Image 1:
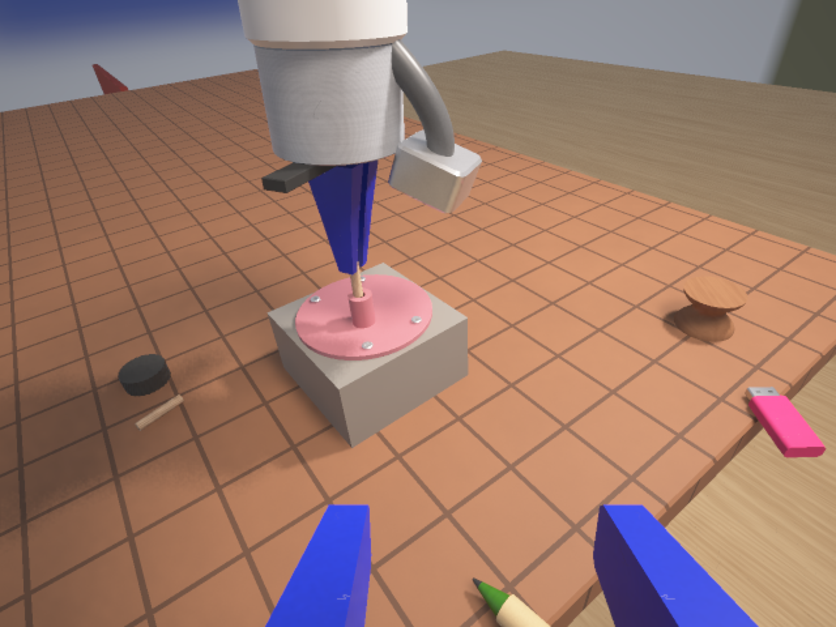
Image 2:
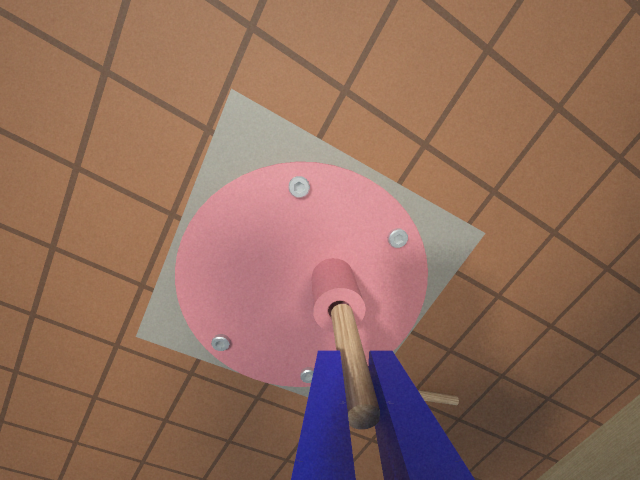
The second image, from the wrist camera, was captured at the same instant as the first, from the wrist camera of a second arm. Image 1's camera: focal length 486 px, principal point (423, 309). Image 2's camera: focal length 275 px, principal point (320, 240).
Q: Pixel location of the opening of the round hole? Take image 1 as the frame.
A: (359, 294)
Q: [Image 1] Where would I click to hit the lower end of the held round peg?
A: (358, 294)
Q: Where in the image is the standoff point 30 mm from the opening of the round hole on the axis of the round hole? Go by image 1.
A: (353, 253)
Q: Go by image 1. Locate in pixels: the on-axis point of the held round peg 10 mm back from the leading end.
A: (356, 281)
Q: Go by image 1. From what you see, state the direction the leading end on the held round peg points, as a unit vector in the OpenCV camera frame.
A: [0.06, 0.81, 0.58]
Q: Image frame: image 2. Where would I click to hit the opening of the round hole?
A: (339, 311)
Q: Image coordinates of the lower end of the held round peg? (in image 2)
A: (342, 313)
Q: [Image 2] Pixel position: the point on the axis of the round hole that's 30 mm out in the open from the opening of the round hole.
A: (358, 403)
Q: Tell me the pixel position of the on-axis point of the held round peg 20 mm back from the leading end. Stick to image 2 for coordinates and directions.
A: (353, 366)
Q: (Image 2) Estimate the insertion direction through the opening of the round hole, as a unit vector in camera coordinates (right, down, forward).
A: [-0.05, -0.34, 0.94]
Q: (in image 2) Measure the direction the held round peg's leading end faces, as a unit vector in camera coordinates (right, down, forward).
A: [-0.05, -0.34, 0.94]
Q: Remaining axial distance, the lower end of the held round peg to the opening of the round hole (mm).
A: 0.2 mm
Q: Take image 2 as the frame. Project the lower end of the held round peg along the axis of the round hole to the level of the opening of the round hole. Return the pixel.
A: (341, 312)
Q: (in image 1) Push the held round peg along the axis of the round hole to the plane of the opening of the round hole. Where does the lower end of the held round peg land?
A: (358, 295)
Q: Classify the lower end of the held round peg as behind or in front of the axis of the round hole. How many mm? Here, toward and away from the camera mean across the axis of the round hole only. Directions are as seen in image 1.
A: 0.2 mm in front
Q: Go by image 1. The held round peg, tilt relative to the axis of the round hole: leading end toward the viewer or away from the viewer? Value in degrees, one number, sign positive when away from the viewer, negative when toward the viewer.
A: -0.2
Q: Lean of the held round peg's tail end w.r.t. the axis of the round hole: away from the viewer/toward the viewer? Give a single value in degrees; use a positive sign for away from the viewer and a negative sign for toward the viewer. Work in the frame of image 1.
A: 0.2
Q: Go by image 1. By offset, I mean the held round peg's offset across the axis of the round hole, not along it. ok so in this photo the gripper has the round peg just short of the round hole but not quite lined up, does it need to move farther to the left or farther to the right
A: farther to the right
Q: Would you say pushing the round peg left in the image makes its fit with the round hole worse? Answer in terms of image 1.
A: Yes
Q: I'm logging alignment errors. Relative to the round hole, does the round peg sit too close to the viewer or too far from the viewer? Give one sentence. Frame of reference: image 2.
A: It sits too far from the viewer.
